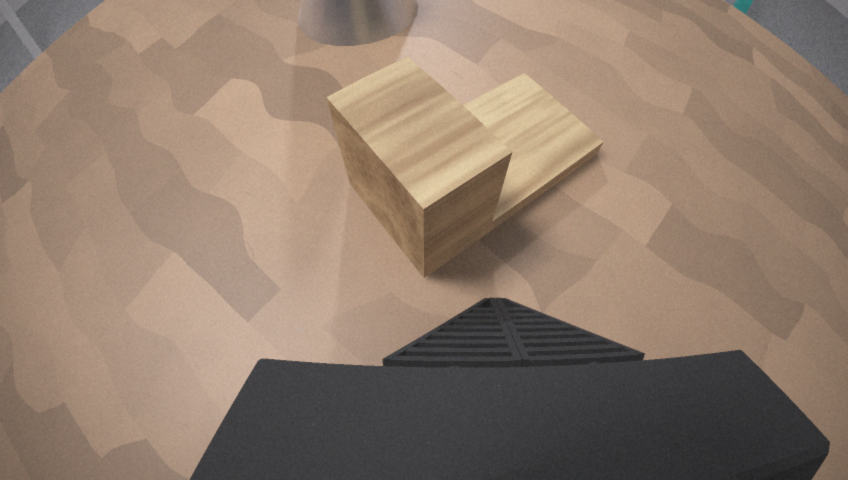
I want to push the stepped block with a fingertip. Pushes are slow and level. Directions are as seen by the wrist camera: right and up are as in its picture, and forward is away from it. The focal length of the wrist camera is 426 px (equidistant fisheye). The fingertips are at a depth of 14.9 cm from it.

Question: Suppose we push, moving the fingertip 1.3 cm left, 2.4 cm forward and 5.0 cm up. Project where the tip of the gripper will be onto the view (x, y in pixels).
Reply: [452, 181]

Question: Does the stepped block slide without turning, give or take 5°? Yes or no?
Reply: Yes

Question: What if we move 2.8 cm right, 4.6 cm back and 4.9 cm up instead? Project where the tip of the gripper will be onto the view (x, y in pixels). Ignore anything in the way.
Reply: [623, 155]
